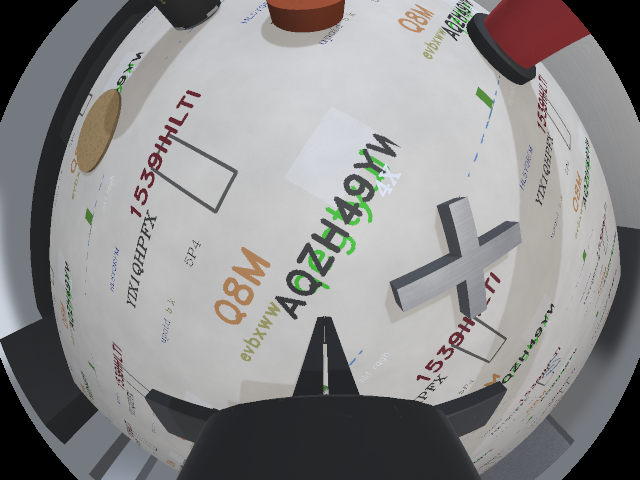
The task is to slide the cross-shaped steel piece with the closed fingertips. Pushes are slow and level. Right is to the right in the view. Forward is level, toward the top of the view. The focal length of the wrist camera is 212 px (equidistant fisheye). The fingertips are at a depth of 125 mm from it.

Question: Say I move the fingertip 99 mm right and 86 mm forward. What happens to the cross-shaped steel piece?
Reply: It slides, and turns clockwise by about 30° (seen from above).

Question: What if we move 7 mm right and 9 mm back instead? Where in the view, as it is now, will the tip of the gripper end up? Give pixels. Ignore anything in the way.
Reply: (334, 330)

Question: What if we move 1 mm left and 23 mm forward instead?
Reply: (323, 284)

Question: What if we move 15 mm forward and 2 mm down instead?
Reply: (324, 295)

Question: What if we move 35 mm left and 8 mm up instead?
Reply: (265, 323)
